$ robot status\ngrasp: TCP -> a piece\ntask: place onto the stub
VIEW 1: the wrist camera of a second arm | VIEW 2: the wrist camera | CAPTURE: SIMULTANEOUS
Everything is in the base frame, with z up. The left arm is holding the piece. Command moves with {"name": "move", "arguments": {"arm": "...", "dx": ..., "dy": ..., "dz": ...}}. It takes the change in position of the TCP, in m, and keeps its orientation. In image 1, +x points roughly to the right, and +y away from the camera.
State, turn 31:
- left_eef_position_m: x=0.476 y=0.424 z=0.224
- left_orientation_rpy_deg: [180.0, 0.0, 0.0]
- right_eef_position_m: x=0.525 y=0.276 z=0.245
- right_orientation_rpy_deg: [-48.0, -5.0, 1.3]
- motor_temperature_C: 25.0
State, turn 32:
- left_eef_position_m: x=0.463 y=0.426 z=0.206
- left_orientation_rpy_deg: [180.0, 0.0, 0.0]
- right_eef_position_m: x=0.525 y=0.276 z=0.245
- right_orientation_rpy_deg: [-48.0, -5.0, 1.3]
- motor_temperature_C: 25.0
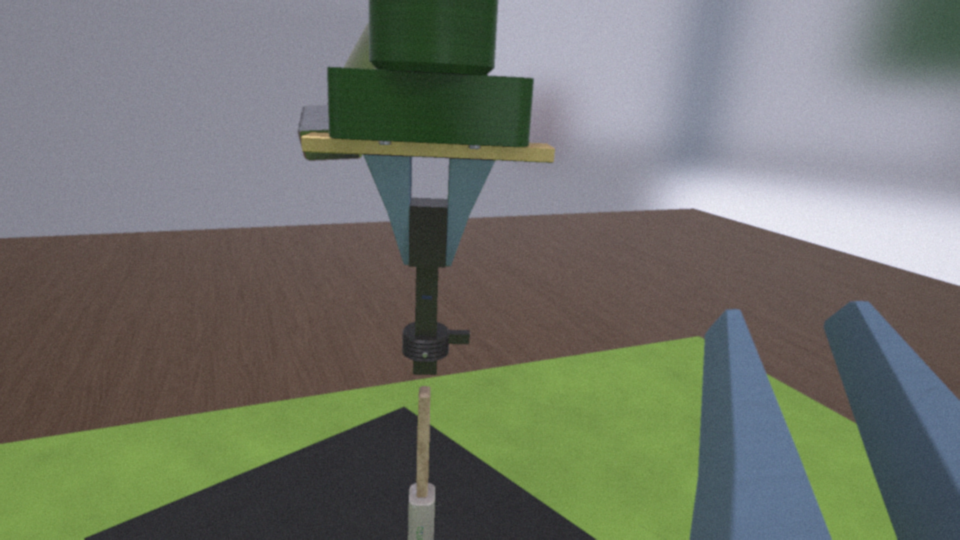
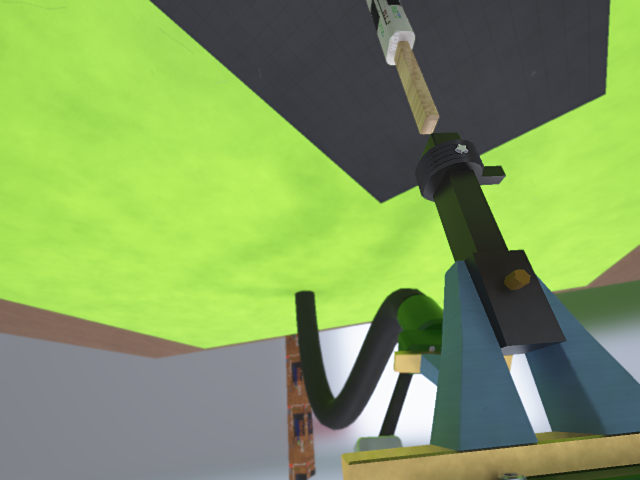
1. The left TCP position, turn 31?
x=0.476 y=0.424 z=0.224
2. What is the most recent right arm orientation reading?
[-48.0, -5.0, 1.3]
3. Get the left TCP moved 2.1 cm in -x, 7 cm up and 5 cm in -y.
{"name": "move", "arguments": {"arm": "left", "dx": -0.021, "dy": -0.050, "dz": 0.070}}
